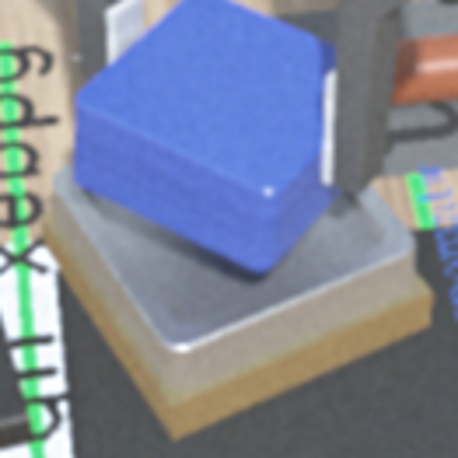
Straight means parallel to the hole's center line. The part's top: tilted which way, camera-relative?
Away from the camera.

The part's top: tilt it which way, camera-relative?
Toward the camera.

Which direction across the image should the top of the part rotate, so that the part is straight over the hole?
Left

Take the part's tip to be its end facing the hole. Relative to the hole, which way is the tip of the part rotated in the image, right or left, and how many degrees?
Left, 6.6 degrees

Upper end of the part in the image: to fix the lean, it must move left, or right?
left

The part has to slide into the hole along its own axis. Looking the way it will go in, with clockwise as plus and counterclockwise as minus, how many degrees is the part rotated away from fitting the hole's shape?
-30.0°
